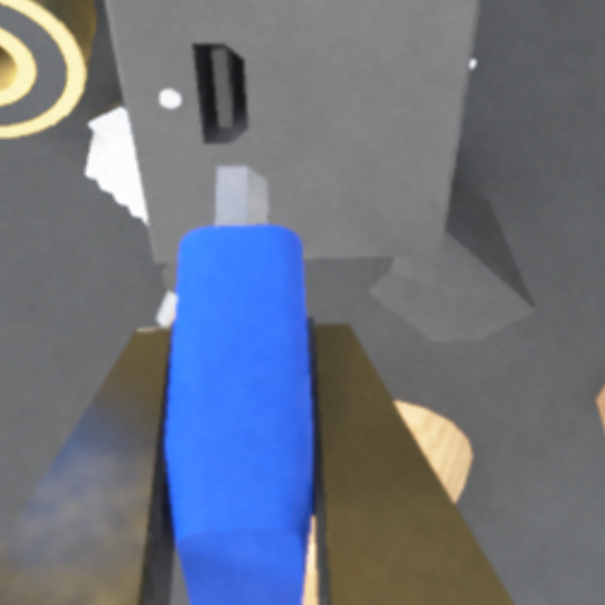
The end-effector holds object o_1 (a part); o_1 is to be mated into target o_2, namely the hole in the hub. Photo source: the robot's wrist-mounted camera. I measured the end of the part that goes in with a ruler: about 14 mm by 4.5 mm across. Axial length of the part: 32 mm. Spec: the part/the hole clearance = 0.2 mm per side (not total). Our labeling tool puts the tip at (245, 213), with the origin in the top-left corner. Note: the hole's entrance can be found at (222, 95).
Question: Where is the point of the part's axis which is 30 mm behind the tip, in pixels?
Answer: (243, 550)
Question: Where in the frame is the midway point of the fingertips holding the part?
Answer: (245, 352)
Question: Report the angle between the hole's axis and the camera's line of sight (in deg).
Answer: 45 deg
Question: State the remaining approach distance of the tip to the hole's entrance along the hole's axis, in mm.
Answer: 11.2 mm
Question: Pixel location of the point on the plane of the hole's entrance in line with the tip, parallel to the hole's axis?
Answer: (246, 127)
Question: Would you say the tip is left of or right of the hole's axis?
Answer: Right
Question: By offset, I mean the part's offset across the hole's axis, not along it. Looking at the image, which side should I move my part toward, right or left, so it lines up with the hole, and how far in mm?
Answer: Left, 2.6 mm
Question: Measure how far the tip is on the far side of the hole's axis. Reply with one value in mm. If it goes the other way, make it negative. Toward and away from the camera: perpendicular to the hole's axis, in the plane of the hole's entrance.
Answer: 4.6
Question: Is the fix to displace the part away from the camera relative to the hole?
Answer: No
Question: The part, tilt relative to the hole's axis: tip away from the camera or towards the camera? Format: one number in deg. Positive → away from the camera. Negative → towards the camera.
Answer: 1
